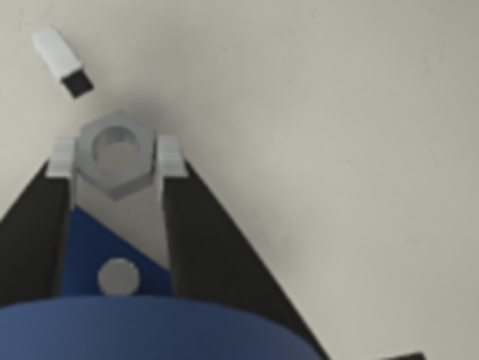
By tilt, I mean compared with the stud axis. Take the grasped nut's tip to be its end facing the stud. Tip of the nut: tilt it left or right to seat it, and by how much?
Left by 7°
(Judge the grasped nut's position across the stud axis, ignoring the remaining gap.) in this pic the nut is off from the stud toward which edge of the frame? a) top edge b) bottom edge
a
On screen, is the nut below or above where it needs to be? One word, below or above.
above
